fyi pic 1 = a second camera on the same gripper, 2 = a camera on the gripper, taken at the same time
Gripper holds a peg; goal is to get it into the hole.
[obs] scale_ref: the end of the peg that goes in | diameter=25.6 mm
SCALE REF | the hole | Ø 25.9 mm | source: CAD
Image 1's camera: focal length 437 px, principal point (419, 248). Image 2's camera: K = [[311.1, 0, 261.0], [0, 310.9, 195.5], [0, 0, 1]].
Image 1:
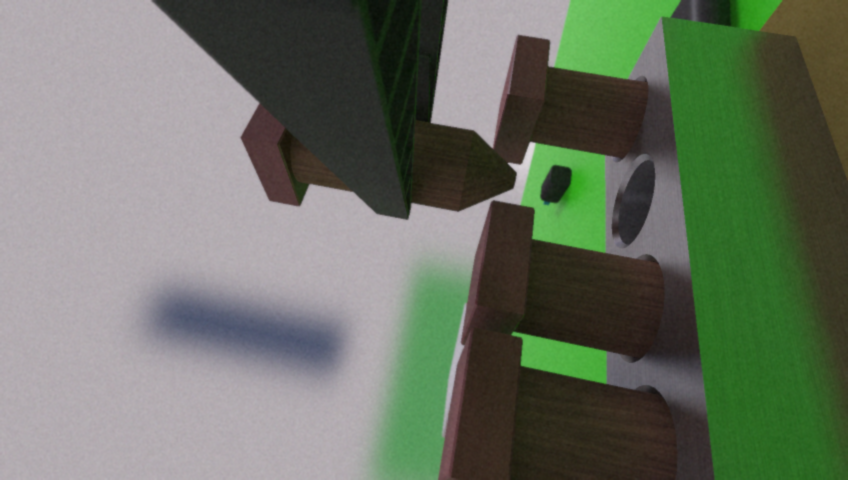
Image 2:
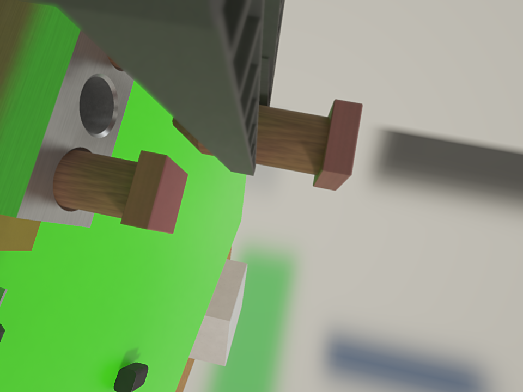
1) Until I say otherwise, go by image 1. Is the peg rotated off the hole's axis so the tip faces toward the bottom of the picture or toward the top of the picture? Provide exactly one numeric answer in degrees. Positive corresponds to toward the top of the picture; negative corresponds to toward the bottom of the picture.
0
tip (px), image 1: (514, 180)
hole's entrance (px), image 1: (631, 201)
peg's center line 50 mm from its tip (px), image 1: (358, 152)
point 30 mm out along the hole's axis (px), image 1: (533, 183)
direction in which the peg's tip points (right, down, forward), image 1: [0.98, 0.19, -0.07]
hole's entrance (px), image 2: (100, 106)
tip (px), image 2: (174, 120)
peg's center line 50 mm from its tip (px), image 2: (283, 139)
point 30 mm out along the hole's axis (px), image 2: (162, 117)
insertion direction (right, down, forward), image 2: [-0.98, -0.19, 0.08]
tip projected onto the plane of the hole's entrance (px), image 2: (100, 106)
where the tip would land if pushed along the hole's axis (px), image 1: (631, 201)
